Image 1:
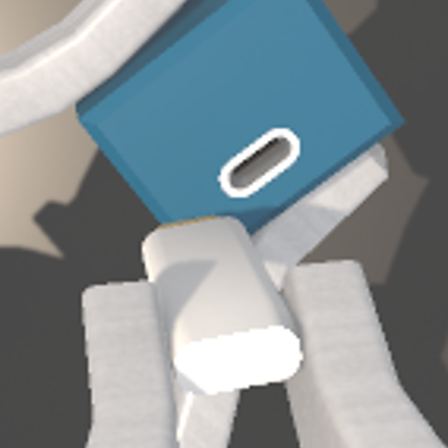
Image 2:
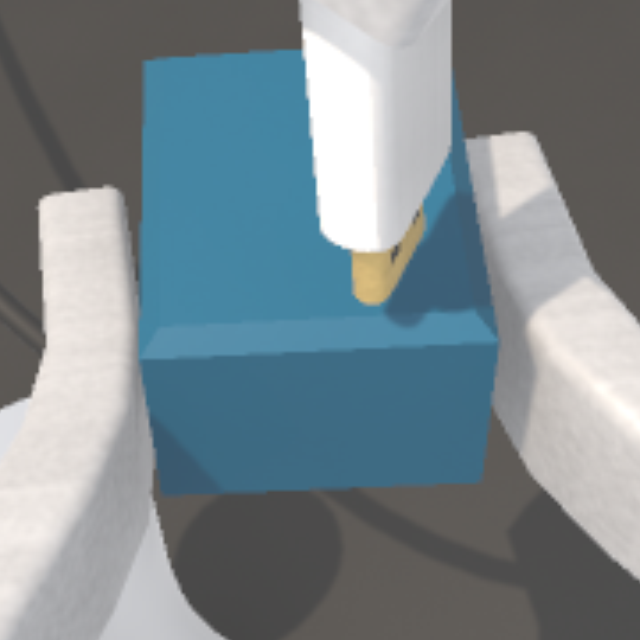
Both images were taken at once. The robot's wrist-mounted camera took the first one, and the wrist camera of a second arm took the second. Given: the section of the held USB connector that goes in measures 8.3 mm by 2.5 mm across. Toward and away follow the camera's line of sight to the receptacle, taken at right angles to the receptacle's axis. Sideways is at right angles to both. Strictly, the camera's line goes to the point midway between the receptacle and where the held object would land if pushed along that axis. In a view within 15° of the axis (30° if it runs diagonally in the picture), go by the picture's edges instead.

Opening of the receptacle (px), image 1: (259, 163)
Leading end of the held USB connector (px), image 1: (188, 229)
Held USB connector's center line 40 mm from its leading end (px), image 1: (229, 337)
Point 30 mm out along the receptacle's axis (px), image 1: (303, 240)
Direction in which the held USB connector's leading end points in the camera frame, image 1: [-0.06, -0.38, 0.92]
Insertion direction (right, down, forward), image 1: [-0.07, -0.43, 0.90]
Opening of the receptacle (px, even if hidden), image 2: (373, 182)
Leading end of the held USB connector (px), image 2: (389, 262)
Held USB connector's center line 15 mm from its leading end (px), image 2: (382, 95)
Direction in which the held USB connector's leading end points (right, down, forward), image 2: [0.15, 0.66, 0.74]
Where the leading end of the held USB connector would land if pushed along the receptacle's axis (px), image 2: (388, 299)
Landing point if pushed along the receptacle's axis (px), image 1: (185, 219)
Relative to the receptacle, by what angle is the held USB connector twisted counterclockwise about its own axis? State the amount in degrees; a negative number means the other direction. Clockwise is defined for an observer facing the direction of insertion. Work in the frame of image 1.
-27.3
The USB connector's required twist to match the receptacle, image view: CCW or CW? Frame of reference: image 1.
CCW
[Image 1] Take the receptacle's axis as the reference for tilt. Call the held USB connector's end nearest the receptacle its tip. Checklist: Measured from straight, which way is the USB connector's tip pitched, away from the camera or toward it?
The tip is pitched 3.2° away from the camera.
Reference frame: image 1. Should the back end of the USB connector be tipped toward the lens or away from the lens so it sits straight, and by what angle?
Away from the lens, 3.2°
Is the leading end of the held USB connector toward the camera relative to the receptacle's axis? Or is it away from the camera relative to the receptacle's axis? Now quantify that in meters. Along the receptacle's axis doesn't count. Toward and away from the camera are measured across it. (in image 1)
Away, 0.0026 m
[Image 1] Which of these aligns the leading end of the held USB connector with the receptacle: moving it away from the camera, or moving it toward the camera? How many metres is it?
Toward, 0.0026 m
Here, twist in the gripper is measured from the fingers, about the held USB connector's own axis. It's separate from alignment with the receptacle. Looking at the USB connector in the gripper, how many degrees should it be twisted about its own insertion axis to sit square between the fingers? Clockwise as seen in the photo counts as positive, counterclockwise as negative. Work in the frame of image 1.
5.4°
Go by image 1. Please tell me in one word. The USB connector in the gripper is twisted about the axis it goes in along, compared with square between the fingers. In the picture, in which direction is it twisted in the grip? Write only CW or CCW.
CCW
